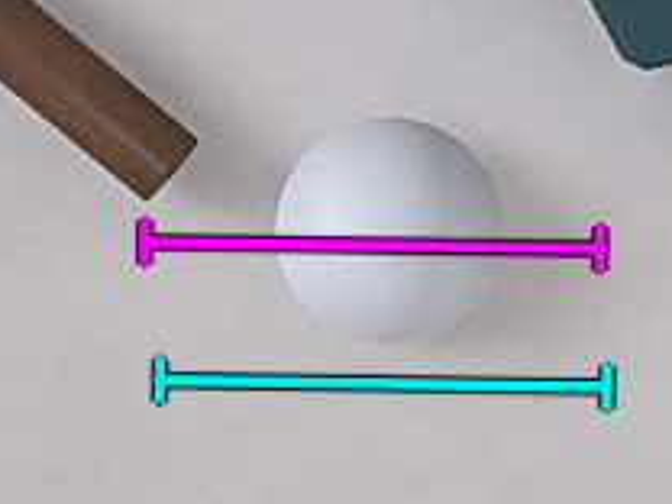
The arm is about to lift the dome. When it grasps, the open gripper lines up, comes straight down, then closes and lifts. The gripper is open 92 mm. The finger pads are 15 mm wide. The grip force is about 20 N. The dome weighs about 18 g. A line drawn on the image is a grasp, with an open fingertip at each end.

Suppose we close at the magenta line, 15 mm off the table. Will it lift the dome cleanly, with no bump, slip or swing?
No.
